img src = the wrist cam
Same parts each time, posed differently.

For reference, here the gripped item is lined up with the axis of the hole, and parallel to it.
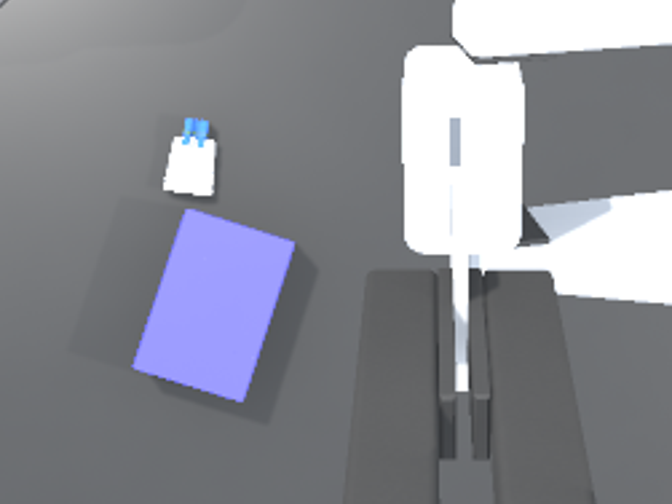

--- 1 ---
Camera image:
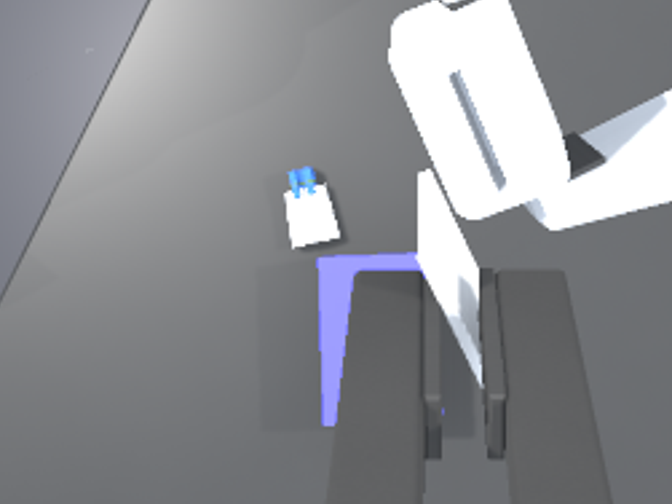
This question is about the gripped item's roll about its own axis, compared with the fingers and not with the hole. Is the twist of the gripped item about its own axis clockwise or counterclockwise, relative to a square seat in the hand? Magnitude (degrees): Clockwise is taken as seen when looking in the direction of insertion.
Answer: 24 deg counterclockwise
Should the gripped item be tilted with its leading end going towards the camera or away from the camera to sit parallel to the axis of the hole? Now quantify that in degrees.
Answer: 0 deg
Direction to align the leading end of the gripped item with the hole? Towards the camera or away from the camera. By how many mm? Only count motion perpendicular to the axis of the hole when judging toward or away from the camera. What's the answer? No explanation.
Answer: 13.0 mm towards
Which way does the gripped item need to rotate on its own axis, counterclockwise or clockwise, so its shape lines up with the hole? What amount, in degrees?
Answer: 1 deg clockwise
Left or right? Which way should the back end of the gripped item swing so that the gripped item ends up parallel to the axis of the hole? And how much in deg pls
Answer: 0 deg
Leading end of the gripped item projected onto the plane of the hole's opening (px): [451, 201]
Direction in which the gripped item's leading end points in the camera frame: [0.00, -0.36, 0.93]

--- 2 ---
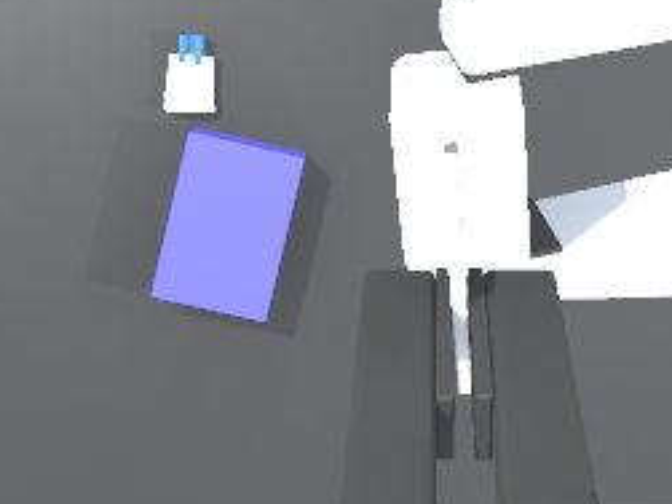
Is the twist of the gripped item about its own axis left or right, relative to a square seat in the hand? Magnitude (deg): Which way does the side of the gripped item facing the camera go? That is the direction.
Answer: 4 deg left
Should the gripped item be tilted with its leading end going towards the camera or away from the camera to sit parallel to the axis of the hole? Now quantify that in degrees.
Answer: 0 deg
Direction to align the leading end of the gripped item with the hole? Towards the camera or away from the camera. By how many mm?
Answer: 0.0 mm
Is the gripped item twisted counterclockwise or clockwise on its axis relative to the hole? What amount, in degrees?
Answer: 0 deg
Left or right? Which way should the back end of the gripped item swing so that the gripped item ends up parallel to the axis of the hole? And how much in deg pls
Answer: 0 deg
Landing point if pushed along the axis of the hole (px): [454, 202]
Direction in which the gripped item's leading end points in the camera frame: [-0.01, -0.51, 0.86]

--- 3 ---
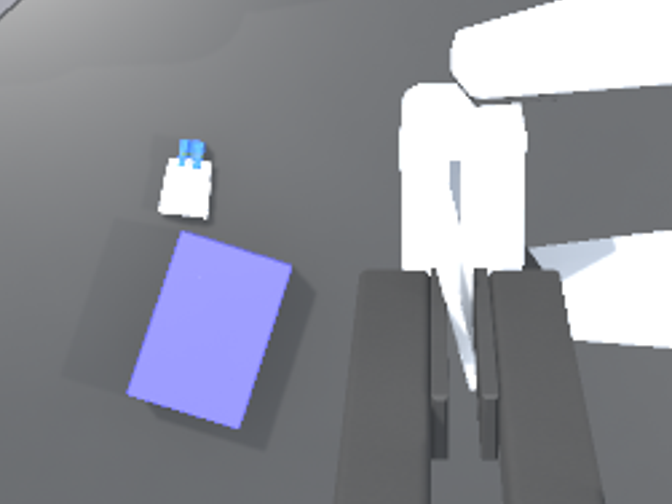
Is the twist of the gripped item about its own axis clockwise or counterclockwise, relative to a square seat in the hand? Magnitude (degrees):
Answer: 14 deg counterclockwise
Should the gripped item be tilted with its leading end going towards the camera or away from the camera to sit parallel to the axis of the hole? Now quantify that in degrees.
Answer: 0 deg
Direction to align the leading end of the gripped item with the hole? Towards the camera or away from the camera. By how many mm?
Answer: 4.5 mm away
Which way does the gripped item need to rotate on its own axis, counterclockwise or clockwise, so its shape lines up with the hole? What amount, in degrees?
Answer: 14 deg clockwise
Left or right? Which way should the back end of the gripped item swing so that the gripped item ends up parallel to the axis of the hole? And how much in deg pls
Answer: 0 deg
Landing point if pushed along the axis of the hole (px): [453, 200]
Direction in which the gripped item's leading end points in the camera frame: [0.00, -0.36, 0.93]

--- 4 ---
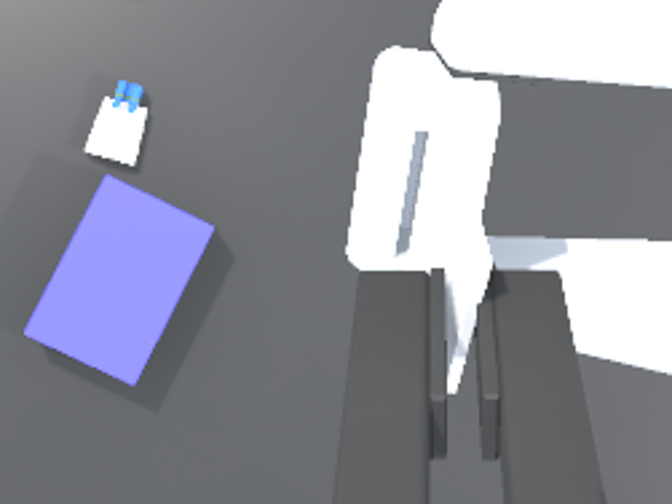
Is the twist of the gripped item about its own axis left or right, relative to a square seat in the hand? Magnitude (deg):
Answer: 13 deg right
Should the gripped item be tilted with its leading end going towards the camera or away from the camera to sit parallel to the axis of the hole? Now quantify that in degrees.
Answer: 6 deg away
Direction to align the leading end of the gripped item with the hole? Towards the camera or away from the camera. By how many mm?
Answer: 2.6 mm towards
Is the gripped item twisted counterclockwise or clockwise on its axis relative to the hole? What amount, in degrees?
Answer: 3 deg clockwise
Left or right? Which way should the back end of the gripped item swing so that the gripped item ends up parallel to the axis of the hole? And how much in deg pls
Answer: 6 deg left
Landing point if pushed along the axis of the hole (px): [442, 209]
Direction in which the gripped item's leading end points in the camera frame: [-0.11, -0.46, 0.88]

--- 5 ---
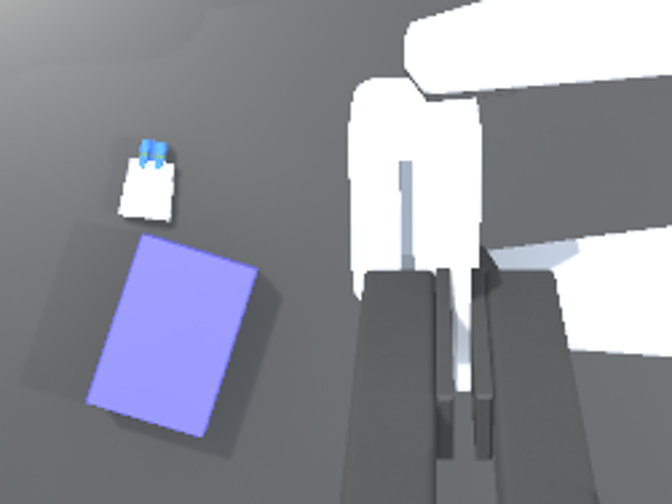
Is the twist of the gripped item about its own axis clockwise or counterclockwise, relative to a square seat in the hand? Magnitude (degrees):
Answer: 0 deg
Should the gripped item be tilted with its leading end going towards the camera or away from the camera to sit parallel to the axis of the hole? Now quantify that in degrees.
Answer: 0 deg
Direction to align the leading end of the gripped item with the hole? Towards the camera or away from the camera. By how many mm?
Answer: 0.4 mm towards
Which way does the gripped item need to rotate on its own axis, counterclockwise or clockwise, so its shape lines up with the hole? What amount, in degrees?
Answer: 0 deg
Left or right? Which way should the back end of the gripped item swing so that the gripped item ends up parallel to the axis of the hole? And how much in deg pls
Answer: 3 deg left
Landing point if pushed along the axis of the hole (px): [447, 226]
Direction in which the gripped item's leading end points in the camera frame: [-0.06, -0.36, 0.93]

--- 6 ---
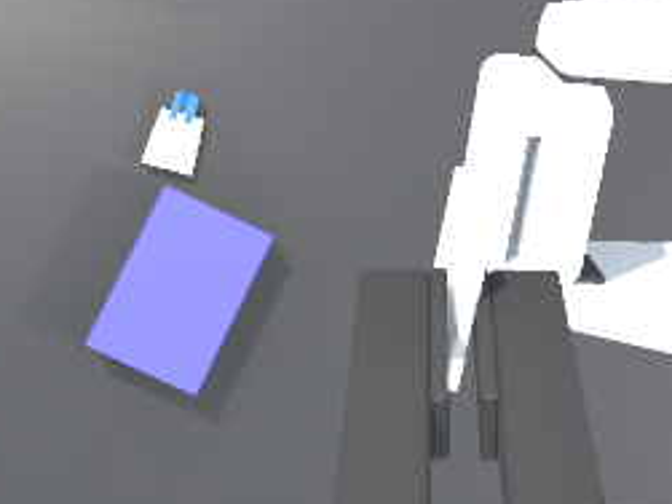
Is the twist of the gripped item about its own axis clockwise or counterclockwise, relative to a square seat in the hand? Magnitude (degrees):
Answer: 11 deg clockwise
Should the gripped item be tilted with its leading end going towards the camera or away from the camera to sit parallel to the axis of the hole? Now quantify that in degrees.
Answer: 1 deg away
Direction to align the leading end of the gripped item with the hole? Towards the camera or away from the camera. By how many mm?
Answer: 2.2 mm towards
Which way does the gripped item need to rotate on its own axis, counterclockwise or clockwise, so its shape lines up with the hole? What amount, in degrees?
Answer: 2 deg counterclockwise
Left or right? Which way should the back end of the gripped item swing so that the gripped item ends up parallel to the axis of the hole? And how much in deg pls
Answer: 4 deg left
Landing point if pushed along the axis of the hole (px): [447, 219]
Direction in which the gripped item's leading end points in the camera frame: [-0.08, -0.36, 0.93]

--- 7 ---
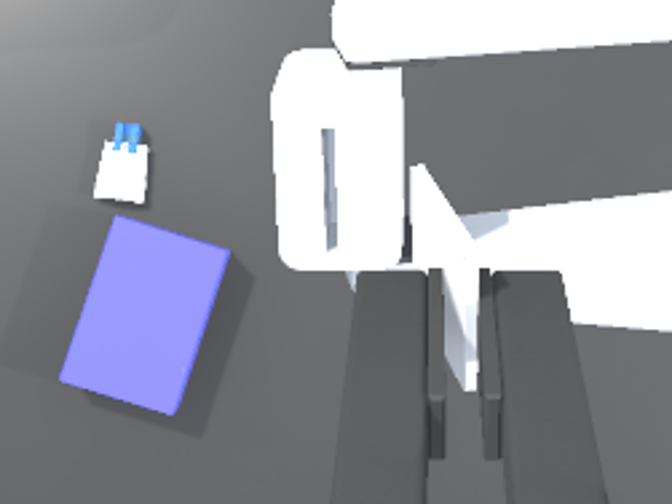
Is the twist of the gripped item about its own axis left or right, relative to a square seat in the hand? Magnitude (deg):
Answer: 0 deg
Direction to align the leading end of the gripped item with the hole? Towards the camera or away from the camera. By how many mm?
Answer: 1.0 mm towards
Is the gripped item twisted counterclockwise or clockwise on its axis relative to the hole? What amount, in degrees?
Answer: 0 deg
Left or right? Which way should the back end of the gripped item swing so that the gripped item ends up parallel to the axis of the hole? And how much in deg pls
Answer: 15 deg left
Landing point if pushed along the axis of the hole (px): [417, 205]
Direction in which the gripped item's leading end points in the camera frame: [-0.26, -0.37, 0.89]
